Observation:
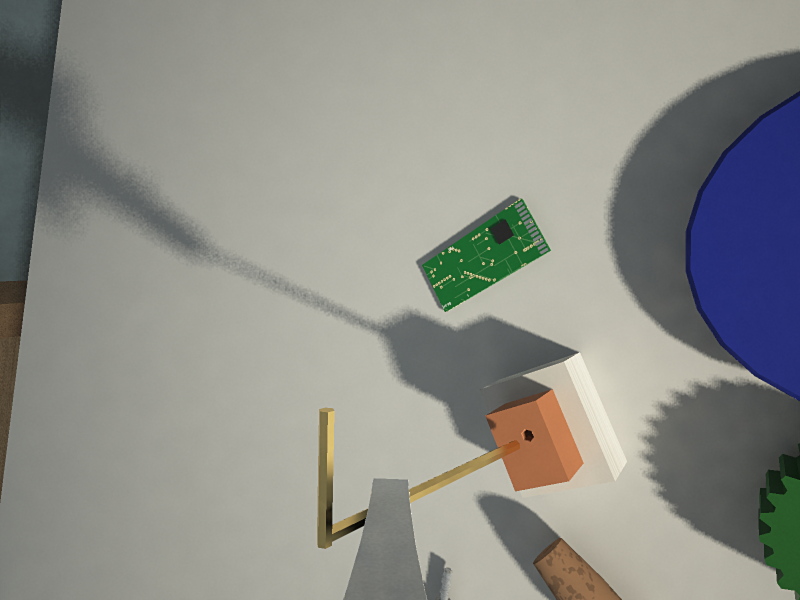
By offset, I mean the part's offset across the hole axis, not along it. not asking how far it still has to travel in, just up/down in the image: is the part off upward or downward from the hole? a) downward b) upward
a
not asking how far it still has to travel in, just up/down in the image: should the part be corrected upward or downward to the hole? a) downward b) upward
b
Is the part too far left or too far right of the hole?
left
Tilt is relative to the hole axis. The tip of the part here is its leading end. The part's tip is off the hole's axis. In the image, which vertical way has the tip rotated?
Down
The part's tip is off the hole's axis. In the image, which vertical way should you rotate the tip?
Up
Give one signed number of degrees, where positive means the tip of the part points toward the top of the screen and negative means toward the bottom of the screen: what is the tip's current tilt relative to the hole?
-2
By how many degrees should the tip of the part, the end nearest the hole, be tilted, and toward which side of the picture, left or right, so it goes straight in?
8° to the left
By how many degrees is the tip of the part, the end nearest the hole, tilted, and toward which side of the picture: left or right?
8° to the right
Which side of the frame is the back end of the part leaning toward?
Left
